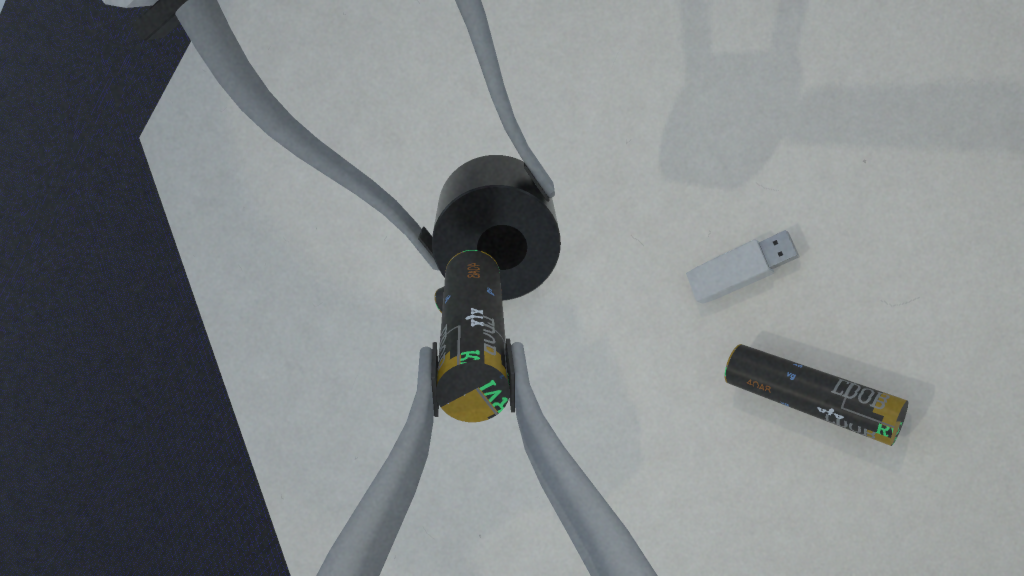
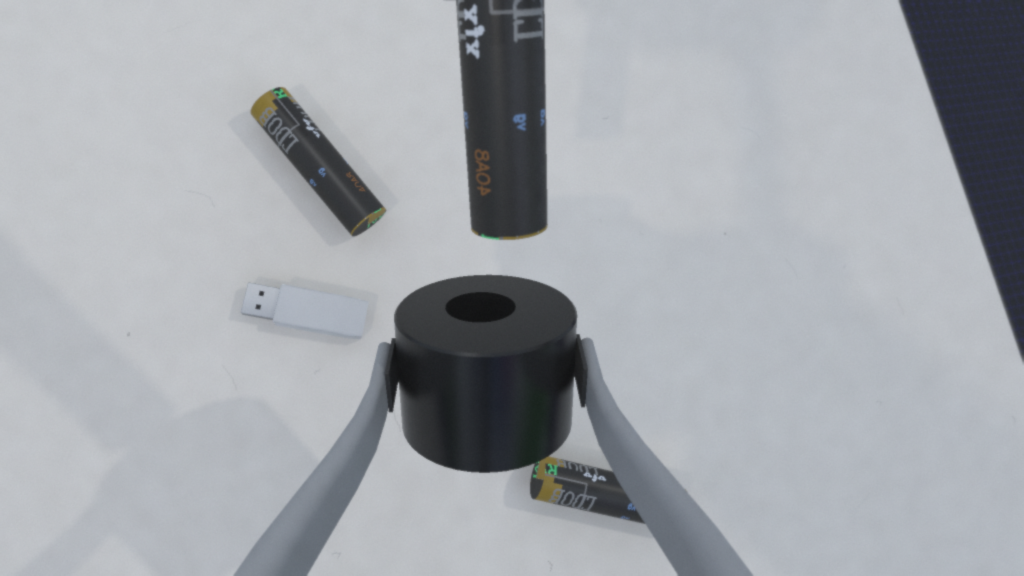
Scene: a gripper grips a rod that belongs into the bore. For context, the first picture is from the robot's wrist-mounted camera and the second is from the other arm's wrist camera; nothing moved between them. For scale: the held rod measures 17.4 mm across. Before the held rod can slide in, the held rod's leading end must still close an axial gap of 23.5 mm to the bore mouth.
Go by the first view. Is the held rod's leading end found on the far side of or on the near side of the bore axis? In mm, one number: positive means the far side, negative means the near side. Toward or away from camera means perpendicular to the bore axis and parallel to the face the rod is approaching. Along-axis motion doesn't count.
-1.9
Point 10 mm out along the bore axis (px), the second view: (480, 269)
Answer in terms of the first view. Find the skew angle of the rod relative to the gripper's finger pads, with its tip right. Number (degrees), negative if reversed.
1
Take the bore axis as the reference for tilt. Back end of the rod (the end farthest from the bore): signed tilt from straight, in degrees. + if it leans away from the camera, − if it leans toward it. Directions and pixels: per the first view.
-2°
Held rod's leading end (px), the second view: (509, 226)
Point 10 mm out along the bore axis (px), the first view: (502, 260)
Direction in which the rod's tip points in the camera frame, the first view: [-0.05, -0.46, 0.89]
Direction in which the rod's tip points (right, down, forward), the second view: [0.04, 0.91, 0.42]
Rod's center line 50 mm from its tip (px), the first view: (472, 363)
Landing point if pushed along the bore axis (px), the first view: (474, 242)
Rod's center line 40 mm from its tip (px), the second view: (501, 38)
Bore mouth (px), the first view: (502, 247)
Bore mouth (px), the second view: (480, 306)
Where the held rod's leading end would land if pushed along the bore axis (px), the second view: (508, 319)
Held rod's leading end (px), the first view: (472, 274)
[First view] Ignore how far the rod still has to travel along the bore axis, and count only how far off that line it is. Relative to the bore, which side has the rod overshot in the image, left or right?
Left
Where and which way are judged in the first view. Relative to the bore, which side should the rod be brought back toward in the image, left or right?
Right
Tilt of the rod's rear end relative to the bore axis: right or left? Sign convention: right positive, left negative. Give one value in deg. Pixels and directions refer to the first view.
1
